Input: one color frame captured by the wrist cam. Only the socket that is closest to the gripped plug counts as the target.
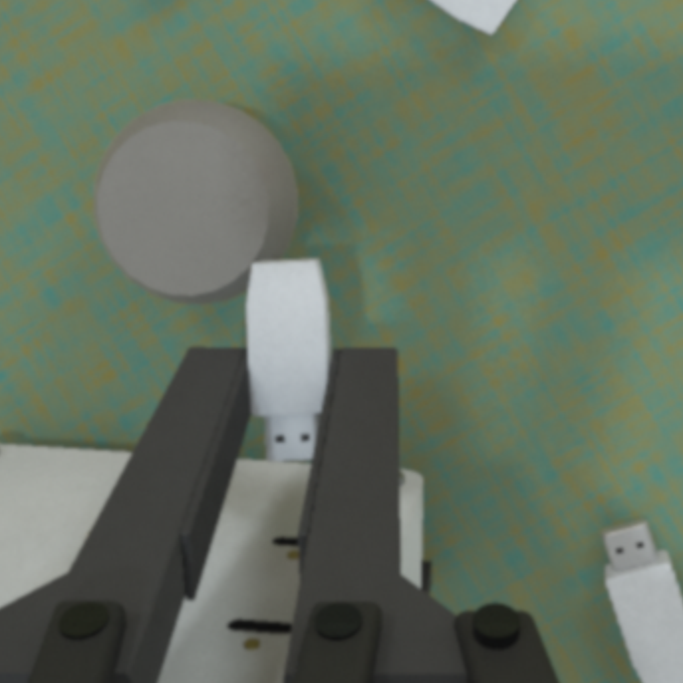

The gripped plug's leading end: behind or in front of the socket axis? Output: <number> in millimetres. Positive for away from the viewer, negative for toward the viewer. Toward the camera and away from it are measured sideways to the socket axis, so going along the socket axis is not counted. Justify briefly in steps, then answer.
Tip at [294, 459], socket at [300, 542]
Gap along the axis ≈ 12.4 mm
Pushed straight in, it lands at [293, 540]
Its miss has a component of 2.2 px away from the viewer
Scale that way ≈ 3.2 px/mm
Offset = 2.2 / 3.2 = 0.7 mm
Answer: 0.7
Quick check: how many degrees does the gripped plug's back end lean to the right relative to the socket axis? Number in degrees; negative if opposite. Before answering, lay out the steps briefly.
Tip at [294, 459]
20 mm back along its center line: [288, 321]
If it were straight, that would be at [296, 325]
The difference has a component of 8.1 px to the left
At about 6.91 px/mm, that's 8.1 / 6.91 = 1.2 mm
Its back end leans asin(1.2 / 20) = 3° that way, so its tip points to the right
Answer: -3
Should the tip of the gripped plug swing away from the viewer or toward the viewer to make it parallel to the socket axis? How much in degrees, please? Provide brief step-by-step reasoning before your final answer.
If it were straight, the gripped plug would be seen about 68° from end-on
It's seen about 76° from end-on
Its back end leans 76 - 68 = 8° away from the viewer, so its tip points toward the viewer
Answer: away, 8°
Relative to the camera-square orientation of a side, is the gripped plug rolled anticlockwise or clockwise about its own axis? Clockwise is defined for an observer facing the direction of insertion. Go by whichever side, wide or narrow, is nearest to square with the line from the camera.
clockwise
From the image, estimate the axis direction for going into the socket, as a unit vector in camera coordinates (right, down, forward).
[-0.03, 1.00, 0.09]
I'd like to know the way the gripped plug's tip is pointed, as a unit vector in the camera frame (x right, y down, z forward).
[0.05, 1.00, -0.04]
